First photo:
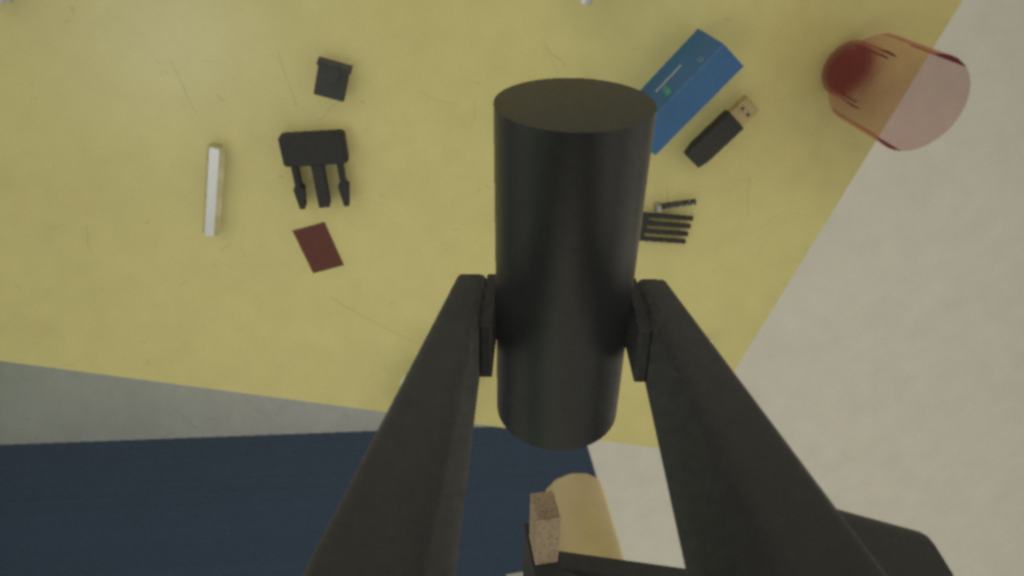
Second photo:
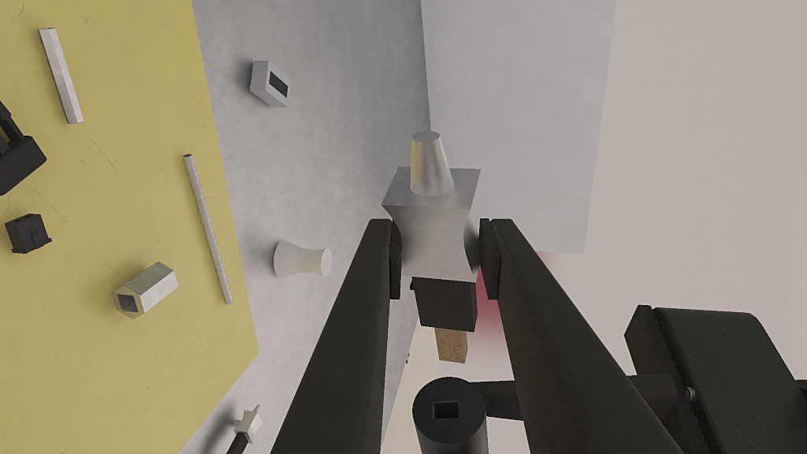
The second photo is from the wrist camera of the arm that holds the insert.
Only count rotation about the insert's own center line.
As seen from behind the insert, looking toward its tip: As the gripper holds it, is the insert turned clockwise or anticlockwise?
Clockwise
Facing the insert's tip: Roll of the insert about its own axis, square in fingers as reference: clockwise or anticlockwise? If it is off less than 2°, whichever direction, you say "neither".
Anticlockwise
